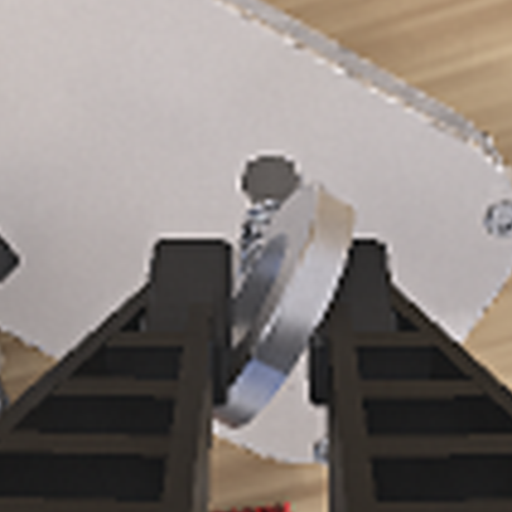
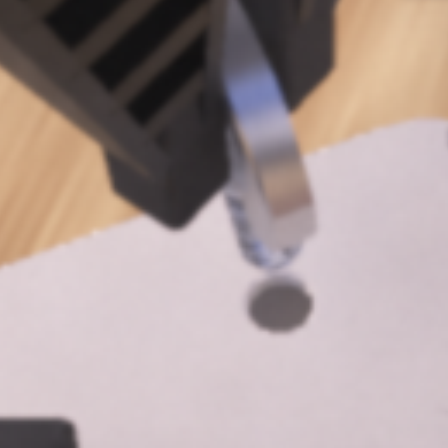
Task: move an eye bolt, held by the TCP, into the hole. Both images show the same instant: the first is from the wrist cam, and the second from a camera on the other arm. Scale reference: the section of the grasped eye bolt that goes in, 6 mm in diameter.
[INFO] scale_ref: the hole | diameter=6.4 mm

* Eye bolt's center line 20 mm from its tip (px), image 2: x=231, y=89
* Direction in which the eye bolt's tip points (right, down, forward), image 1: [0.00, -0.34, 0.94]
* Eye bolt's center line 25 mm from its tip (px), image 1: x=269, y=343
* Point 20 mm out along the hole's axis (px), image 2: x=259, y=174
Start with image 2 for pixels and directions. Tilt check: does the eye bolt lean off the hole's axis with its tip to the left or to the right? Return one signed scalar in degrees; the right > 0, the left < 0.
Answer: 3
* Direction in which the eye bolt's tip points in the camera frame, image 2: [0.06, 0.53, 0.85]
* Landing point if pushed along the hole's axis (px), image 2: x=281, y=302
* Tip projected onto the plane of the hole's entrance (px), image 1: x=270, y=185
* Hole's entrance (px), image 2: x=280, y=301
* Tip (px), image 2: x=272, y=245
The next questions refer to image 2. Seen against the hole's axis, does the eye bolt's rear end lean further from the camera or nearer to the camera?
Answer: Further
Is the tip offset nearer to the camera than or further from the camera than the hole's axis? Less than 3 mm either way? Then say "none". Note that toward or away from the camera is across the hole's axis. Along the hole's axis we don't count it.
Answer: none
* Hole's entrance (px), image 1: x=270, y=184
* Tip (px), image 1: x=270, y=226
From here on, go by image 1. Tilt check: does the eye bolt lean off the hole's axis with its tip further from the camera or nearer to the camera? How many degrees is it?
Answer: Further, 5°
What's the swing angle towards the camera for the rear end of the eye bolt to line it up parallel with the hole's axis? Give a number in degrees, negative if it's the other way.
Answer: -5
